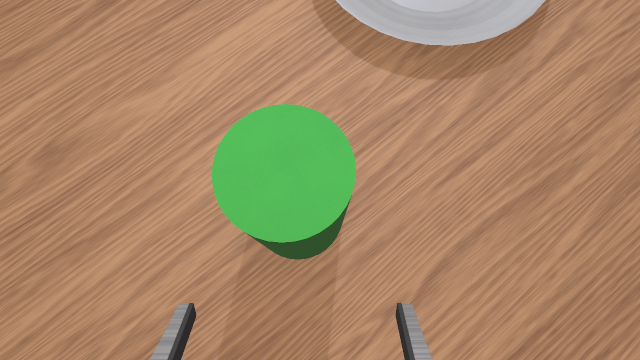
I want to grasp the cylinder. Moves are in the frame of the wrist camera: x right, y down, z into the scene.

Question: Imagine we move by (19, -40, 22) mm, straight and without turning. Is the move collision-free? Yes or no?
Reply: No

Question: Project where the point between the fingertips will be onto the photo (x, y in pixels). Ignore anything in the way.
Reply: (342, 202)
